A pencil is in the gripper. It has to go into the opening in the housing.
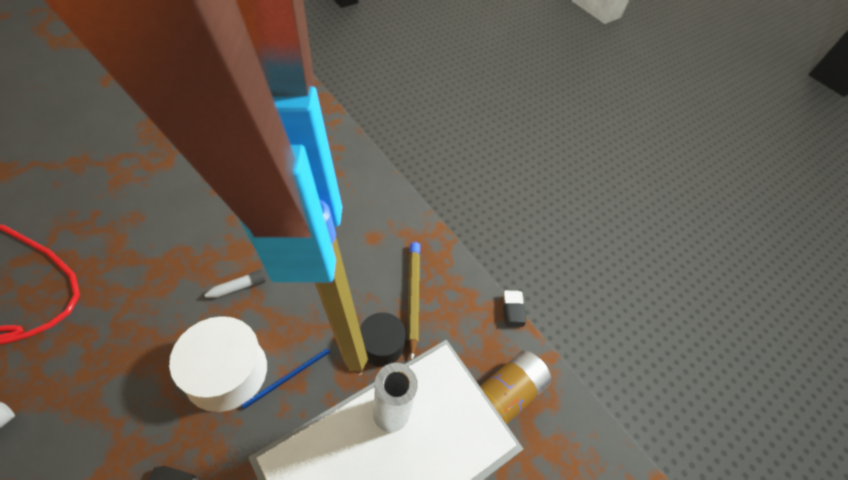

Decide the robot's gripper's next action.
Tilt the pencil's tail end 6° right, pivoting on its leading end. Move the pencil 16 mm right. Then push it straight in.
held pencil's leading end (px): [360, 373]
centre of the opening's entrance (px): [396, 383]
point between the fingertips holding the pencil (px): [308, 242]
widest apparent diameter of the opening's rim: 25 px
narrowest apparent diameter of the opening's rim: 25 px
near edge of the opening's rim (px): [395, 396]
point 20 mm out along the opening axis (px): [399, 367]
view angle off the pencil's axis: 20°
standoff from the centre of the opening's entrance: 10 mm
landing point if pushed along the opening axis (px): [360, 381]
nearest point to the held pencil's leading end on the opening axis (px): [397, 375]
